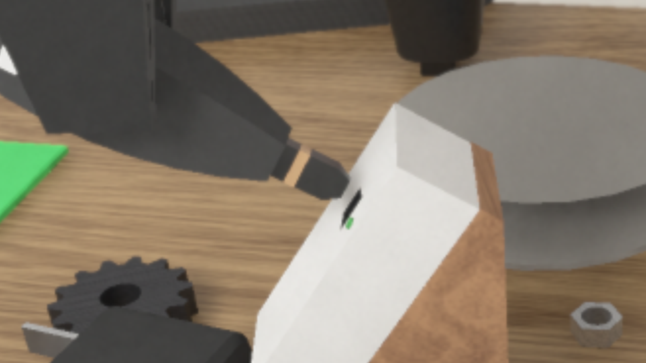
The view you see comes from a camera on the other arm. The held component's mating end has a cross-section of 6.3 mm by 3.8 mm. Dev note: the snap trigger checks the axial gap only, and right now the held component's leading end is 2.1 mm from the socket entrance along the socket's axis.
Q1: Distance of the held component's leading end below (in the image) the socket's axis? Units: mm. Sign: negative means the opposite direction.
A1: -2.6

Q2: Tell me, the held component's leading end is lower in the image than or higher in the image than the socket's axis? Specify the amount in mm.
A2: 2.6 mm higher

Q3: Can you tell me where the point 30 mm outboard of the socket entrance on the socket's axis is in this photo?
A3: (179, 121)

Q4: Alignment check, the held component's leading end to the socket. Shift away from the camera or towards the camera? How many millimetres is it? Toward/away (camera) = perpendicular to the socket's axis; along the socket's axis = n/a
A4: 0.5 mm towards

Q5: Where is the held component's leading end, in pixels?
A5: (346, 186)

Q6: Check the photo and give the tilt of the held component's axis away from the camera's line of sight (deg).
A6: 84

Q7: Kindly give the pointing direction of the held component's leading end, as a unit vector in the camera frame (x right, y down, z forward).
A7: [0.88, 0.41, 0.22]

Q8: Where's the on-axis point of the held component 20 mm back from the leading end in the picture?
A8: (231, 131)

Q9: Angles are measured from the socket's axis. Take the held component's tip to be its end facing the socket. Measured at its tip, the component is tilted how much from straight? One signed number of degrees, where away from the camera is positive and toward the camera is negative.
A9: -7°

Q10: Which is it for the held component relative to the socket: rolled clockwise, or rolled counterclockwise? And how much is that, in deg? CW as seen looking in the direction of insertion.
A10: 0°

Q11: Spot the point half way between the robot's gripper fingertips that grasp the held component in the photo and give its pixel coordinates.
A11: (115, 92)

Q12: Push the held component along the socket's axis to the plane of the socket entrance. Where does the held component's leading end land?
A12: (357, 192)
